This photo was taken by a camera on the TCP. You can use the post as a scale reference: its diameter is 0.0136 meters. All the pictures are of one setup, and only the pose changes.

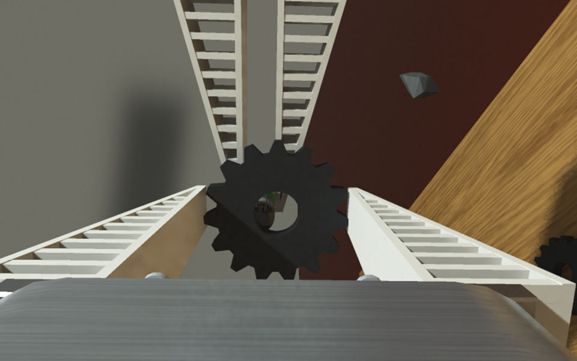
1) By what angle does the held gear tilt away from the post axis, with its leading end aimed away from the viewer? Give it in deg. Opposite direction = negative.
3
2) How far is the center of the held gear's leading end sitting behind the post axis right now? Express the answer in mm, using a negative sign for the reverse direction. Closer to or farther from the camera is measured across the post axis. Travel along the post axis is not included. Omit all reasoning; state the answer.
-6
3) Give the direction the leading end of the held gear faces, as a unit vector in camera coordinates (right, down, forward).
[-0.03, -0.16, 0.99]

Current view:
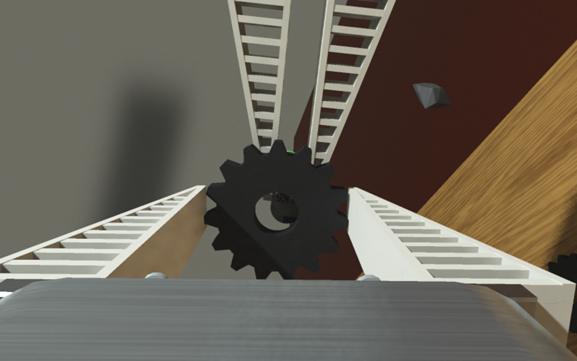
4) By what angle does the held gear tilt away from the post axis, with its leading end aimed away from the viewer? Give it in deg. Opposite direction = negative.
0
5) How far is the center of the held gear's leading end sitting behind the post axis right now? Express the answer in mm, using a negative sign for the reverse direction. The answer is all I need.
0
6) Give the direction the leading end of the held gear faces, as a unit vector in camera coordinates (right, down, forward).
[0.01, -0.19, 0.98]

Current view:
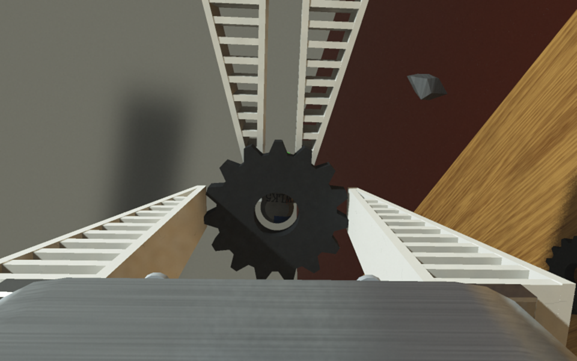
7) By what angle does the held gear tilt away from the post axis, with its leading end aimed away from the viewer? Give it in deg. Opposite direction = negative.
0
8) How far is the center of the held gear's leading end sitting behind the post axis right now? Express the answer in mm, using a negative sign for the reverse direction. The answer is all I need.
0
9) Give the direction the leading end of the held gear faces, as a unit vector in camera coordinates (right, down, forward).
[0.00, -0.20, 0.98]

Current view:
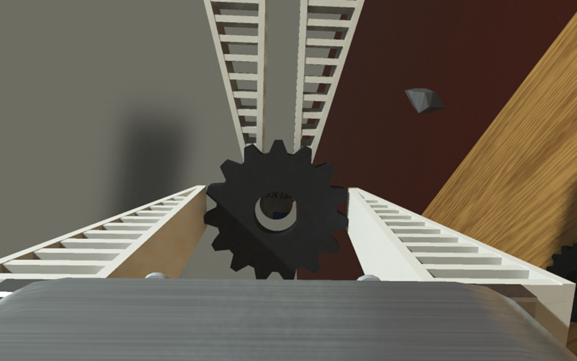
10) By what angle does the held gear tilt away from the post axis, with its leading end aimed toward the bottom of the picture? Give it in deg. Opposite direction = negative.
0
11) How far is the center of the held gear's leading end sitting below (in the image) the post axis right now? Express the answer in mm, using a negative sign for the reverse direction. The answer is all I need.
2
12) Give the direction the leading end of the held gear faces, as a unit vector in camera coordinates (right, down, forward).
[-0.01, -0.14, 0.99]

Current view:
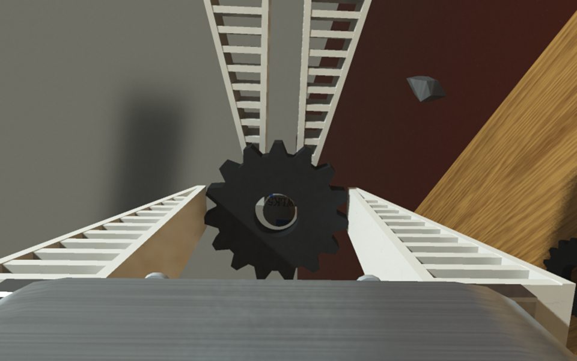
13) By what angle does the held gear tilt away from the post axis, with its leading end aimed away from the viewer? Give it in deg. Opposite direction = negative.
-3
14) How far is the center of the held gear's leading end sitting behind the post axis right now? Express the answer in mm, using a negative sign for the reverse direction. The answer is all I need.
-3
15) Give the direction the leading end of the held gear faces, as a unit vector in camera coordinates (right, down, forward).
[0.02, -0.24, 0.97]

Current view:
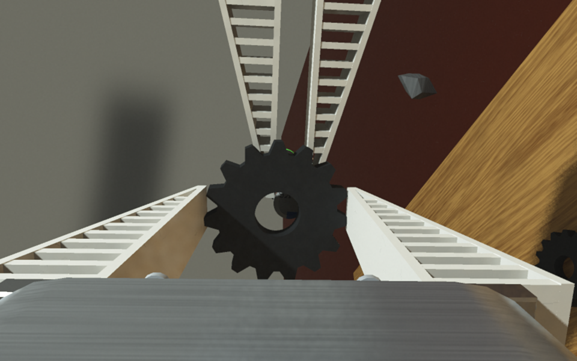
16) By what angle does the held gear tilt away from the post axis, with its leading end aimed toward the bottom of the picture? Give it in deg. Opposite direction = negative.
1
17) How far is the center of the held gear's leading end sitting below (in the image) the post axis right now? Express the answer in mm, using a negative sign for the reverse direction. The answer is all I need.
0
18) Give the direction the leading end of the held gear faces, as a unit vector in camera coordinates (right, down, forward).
[-0.10, -0.19, 0.98]

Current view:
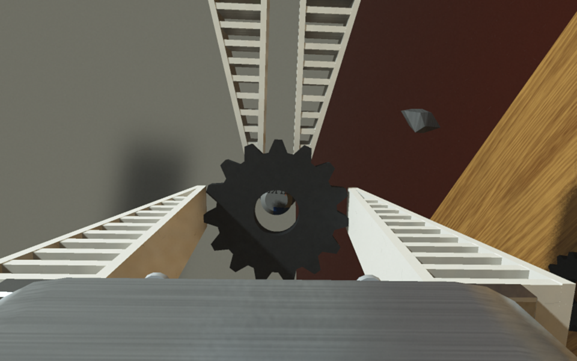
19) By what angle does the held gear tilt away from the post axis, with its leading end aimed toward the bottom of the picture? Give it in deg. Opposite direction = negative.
0
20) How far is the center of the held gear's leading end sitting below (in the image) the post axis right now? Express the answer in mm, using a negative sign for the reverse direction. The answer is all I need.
3
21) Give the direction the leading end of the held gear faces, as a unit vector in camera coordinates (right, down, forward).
[-0.01, -0.08, 1.00]

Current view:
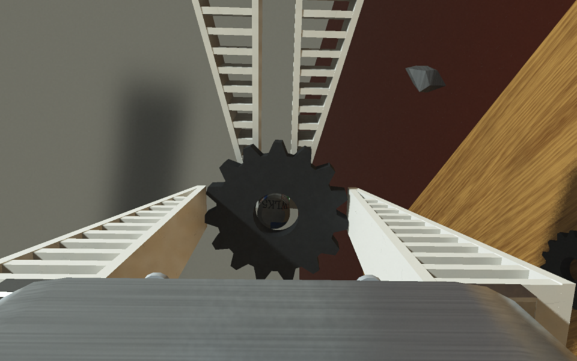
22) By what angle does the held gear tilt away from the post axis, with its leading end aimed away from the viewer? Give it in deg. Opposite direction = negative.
0
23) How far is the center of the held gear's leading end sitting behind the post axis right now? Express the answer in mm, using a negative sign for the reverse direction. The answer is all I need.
-4
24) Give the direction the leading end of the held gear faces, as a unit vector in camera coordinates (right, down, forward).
[0.05, -0.22, 0.97]
